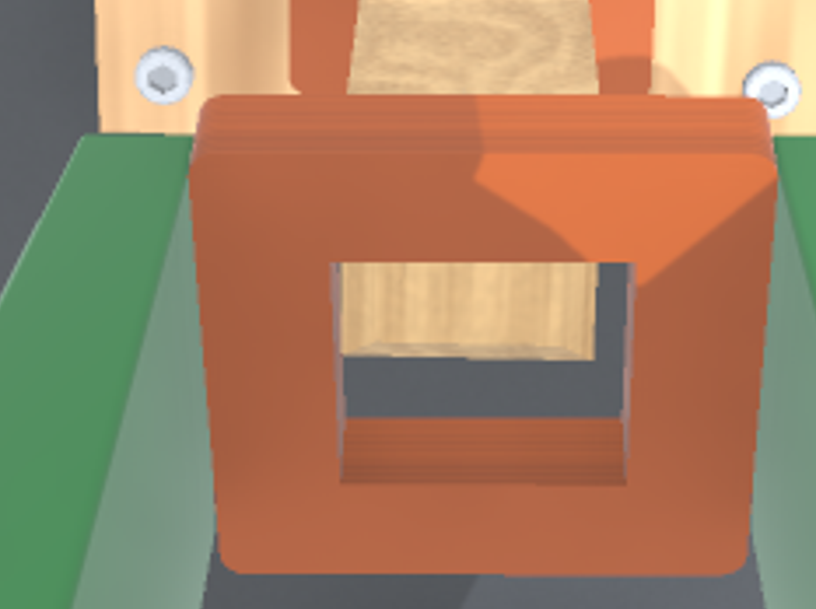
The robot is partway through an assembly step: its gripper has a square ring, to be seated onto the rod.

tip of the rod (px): (470, 261)
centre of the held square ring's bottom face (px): (483, 311)
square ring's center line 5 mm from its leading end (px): (483, 375)
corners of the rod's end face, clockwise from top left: (377, 174), (567, 179), (560, 346), (375, 341)
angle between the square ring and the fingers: 12°
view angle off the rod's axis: 27°
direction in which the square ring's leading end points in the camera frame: [0.00, -0.55, 0.84]
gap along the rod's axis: 5.7 mm
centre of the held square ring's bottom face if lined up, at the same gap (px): (469, 311)
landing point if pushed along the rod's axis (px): (483, 262)
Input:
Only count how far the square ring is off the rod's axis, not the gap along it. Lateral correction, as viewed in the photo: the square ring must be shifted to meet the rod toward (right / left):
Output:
Left
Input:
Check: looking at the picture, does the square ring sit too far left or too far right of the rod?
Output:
Too far right
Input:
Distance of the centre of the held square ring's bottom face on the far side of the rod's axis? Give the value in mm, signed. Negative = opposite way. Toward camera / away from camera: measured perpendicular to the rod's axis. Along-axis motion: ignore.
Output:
0.0
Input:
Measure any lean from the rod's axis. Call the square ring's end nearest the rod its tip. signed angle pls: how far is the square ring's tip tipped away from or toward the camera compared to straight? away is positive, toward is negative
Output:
-12°
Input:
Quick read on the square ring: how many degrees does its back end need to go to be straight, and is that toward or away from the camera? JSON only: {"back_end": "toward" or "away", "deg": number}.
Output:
{"back_end": "toward", "deg": 12}
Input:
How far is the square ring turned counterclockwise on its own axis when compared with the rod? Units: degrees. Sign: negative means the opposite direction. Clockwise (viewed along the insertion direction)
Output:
+1
